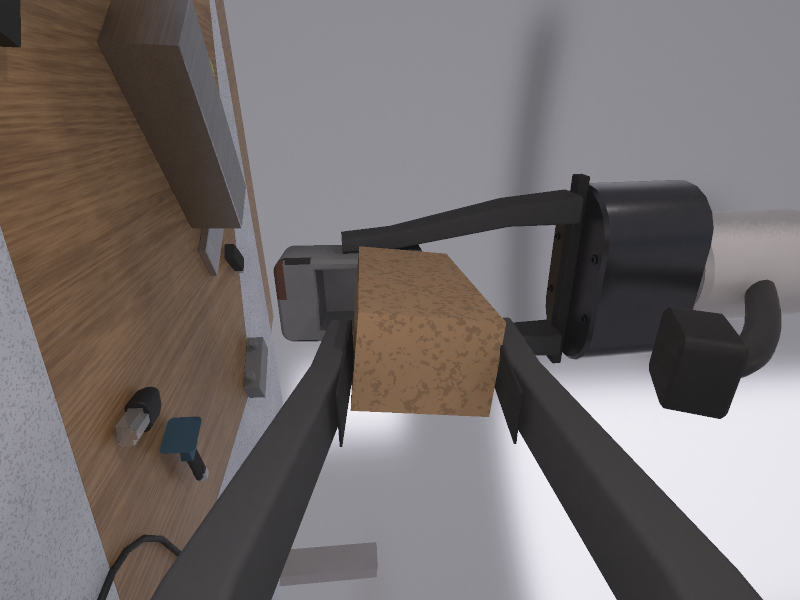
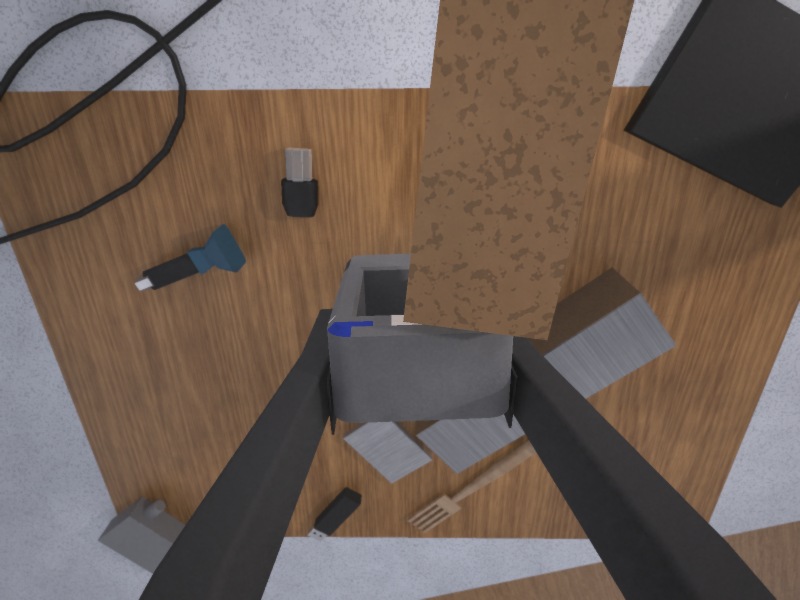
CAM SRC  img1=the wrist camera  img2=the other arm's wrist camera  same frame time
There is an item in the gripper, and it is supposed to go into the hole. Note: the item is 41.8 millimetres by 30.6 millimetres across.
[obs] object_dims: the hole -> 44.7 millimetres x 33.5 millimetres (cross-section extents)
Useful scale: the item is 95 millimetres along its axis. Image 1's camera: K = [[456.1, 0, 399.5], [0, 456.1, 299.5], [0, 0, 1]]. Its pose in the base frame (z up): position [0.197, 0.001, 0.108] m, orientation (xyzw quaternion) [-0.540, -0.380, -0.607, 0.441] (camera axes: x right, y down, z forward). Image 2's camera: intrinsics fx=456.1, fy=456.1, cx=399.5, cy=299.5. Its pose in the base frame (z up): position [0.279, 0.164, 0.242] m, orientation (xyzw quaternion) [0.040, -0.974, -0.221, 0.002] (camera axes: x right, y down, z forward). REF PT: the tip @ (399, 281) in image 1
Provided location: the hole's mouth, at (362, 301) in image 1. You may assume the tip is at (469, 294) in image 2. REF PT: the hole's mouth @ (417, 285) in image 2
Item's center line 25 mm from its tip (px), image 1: (404, 296)
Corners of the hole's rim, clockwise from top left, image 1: (314, 270), (406, 269), (406, 330), (320, 331)
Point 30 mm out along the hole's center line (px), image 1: (357, 329)
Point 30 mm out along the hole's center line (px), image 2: (416, 181)
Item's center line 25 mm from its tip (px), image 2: (486, 195)
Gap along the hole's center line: 3 mm
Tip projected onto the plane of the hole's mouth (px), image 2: (469, 306)
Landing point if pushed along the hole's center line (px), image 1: (399, 278)

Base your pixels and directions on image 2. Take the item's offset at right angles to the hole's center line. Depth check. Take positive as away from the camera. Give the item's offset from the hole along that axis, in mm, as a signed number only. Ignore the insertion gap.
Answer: -17

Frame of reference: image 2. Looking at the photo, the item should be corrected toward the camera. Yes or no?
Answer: No

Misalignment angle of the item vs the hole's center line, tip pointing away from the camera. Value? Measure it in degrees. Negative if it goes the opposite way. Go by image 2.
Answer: 3

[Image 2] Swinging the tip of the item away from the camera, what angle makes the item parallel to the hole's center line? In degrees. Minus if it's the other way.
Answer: -3

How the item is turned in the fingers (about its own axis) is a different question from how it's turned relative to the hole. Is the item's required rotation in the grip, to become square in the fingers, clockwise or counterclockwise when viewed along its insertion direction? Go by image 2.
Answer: Counterclockwise

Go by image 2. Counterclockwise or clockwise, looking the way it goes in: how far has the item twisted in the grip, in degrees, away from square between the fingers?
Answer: clockwise, 6 degrees

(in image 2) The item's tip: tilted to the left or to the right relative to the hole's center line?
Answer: Left

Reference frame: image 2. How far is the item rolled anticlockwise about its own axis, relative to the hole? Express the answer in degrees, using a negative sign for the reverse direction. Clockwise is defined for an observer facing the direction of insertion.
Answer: -7

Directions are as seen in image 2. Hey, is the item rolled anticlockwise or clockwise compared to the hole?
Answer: Clockwise
